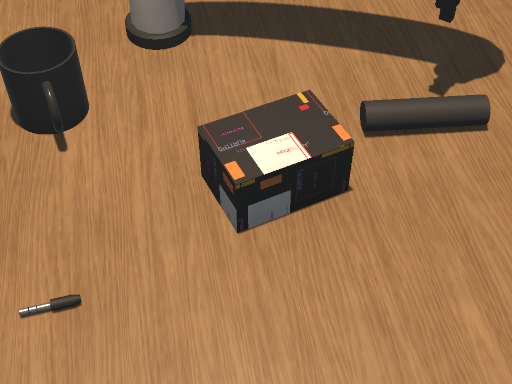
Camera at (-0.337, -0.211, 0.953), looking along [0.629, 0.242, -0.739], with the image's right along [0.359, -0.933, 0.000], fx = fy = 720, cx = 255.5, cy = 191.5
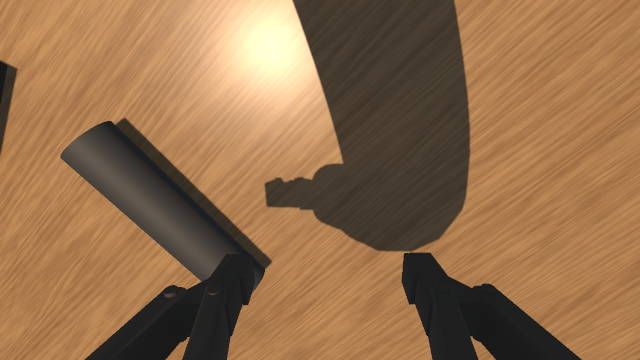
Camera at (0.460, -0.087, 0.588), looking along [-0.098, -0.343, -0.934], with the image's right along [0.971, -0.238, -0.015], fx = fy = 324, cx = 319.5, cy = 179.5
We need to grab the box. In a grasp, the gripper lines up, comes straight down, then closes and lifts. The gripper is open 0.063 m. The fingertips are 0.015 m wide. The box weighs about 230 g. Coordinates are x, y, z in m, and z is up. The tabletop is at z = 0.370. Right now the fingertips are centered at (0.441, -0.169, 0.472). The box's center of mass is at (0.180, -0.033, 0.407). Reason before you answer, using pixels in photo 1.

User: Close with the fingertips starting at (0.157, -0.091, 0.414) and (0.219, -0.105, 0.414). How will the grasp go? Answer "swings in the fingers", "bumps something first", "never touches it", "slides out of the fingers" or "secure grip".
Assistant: Open fingertips: (320, 183) and (350, 147)
Their height above the table: 0.044 m
Way in: clear.
The fingers overlap it by 0.030 m from their tips.
They meet a corner or a slope.
That's too steep for friction to hold.
Answer: slides out of the fingers
